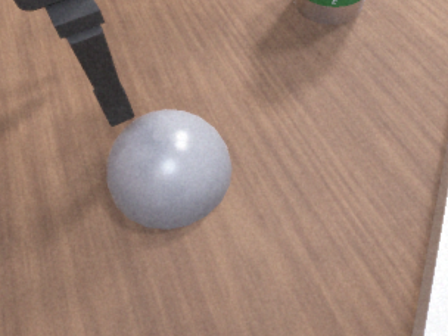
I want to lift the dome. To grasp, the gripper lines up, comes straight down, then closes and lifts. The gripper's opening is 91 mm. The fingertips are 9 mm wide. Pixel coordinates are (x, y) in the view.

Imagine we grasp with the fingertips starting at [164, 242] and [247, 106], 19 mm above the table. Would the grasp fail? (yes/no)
yes
